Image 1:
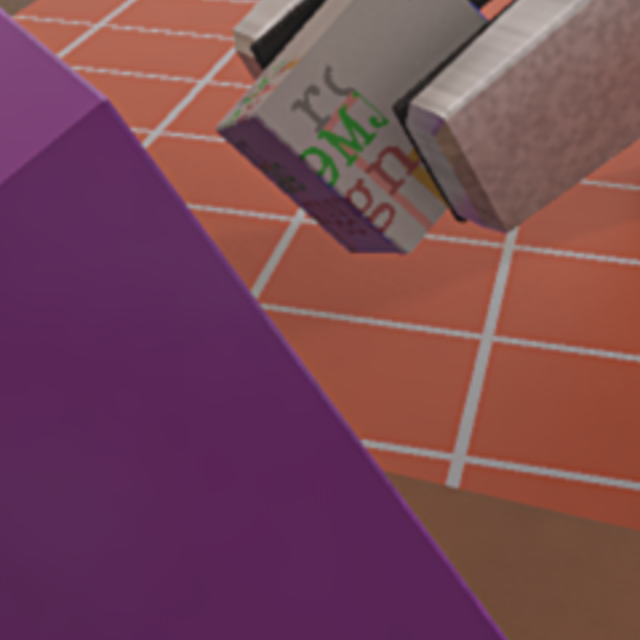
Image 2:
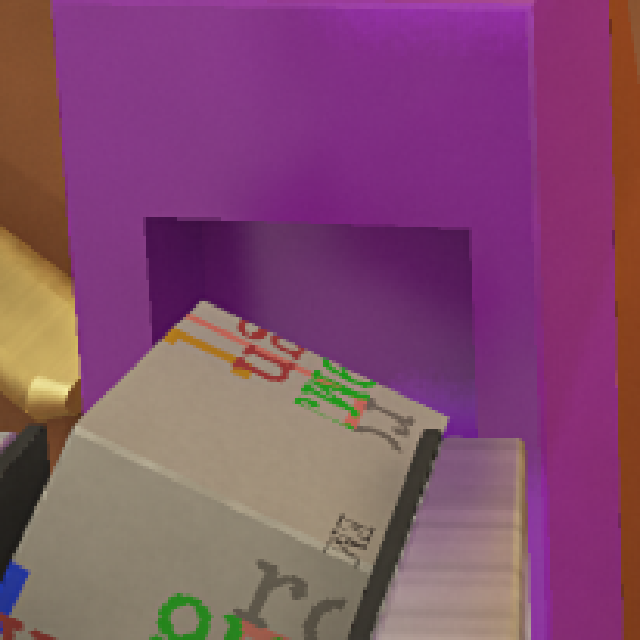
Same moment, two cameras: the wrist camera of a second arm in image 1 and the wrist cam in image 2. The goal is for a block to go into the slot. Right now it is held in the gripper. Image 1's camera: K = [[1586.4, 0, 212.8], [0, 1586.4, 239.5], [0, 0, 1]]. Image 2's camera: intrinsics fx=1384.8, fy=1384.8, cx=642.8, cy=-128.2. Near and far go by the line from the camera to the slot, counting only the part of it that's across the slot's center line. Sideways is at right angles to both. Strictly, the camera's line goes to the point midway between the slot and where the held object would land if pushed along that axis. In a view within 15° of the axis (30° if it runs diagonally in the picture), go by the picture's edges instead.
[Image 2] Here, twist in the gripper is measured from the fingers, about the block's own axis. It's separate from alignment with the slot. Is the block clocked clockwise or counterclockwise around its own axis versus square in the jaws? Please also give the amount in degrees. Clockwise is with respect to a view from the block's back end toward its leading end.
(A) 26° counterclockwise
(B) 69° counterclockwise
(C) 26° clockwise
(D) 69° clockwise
C

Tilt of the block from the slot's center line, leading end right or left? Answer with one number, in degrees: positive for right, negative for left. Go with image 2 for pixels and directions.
-1

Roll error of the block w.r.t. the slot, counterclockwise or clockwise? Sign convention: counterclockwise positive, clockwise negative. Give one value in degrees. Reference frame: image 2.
-26

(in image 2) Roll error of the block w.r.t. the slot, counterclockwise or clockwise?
Clockwise

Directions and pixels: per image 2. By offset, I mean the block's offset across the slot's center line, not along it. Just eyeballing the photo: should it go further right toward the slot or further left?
It should go further left.

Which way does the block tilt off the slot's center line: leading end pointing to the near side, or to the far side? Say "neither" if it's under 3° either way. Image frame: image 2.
Far side

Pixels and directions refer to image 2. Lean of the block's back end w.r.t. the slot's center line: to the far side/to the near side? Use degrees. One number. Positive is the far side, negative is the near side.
-10

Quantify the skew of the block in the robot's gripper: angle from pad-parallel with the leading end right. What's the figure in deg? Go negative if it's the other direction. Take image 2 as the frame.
-2

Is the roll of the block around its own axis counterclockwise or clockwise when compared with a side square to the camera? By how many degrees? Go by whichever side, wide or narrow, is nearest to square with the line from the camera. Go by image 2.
7° counterclockwise
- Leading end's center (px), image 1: (305, 189)
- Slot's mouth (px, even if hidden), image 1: (209, 273)
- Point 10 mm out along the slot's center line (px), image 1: (290, 206)
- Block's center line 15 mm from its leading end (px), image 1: (404, 74)
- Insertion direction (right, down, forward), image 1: [-0.77, 0.64, -0.09]
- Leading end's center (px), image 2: (269, 479)
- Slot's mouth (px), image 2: (313, 382)
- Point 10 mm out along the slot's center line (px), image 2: (262, 451)
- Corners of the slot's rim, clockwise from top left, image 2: (143, 217), (470, 228), (482, 548), (165, 527)
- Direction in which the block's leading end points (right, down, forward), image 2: [0.02, -0.02, 1.00]
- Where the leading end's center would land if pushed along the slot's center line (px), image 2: (331, 391)
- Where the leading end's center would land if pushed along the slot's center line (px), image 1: (206, 271)
